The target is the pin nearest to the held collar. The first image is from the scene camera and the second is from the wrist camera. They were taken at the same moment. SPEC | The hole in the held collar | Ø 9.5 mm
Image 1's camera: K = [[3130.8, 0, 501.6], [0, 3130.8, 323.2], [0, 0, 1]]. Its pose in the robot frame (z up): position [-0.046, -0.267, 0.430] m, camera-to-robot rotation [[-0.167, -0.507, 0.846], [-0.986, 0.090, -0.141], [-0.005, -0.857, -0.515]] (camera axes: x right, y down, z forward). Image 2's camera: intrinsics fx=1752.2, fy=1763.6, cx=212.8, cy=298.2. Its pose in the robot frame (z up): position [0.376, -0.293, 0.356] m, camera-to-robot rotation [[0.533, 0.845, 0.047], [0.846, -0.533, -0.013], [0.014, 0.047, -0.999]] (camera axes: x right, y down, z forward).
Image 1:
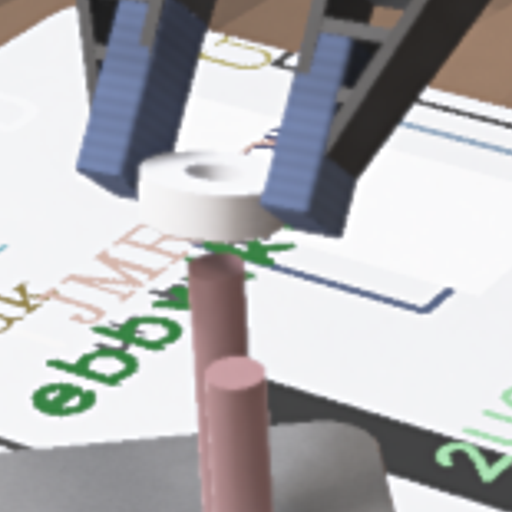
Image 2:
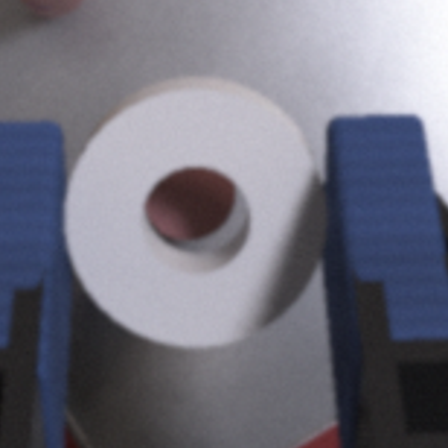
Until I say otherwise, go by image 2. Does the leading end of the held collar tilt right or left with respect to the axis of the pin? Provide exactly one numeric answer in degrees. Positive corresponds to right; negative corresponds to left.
0
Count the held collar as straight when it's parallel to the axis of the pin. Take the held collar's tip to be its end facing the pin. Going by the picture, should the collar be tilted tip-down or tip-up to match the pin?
tip-down
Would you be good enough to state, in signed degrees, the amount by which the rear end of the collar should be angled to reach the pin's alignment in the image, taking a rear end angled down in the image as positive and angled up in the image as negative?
-13°
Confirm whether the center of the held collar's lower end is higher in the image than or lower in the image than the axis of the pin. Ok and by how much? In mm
0.9 mm lower
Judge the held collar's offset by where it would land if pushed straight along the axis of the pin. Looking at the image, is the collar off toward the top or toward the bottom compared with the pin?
It's off toward the bottom of the image.
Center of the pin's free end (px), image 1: (216, 266)
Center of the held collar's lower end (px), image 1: (212, 219)
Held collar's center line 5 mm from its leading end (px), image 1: (214, 188)
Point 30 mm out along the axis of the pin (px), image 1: (205, 92)
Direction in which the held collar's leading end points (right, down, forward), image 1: [-0.09, 0.94, 0.33]
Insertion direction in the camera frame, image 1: [0.01, 0.86, 0.52]
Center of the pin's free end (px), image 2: (189, 193)
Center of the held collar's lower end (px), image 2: (196, 201)
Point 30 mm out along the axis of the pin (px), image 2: (189, 188)
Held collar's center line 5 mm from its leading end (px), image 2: (196, 214)
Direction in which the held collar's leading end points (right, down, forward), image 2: [-0.01, -0.27, 0.96]
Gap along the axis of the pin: 7.7 mm
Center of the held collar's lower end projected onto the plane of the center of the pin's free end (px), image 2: (195, 202)
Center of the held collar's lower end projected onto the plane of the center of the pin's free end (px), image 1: (214, 262)
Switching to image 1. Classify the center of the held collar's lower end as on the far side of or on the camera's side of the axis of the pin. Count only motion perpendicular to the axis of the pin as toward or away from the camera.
Far side
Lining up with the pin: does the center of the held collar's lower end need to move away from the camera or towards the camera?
Towards
